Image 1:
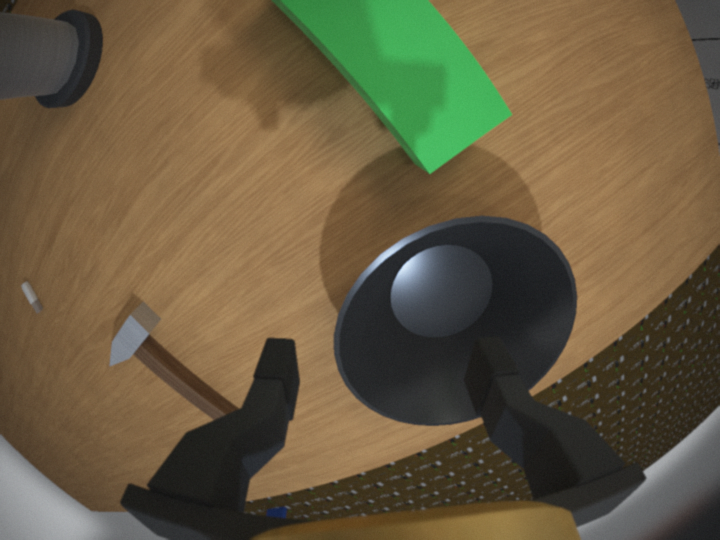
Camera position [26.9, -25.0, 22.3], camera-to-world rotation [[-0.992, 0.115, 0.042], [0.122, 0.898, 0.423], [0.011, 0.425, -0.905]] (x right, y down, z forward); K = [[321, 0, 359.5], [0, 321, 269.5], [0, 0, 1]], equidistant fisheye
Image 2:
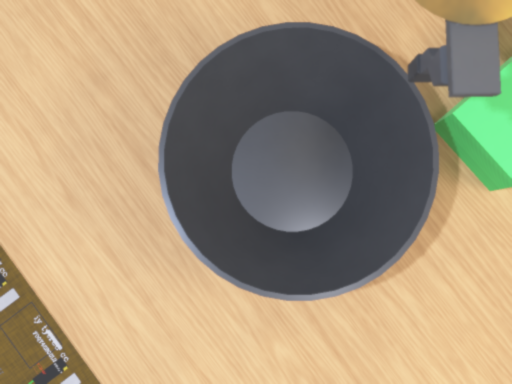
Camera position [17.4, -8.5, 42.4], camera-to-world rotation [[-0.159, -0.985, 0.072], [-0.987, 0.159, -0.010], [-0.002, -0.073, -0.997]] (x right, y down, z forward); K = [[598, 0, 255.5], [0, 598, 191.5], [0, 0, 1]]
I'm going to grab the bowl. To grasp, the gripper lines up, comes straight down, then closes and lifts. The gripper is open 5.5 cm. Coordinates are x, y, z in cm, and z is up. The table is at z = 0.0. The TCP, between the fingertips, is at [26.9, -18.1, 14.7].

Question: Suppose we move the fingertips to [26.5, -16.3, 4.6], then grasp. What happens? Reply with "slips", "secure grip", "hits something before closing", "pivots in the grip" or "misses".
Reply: pivots in the grip
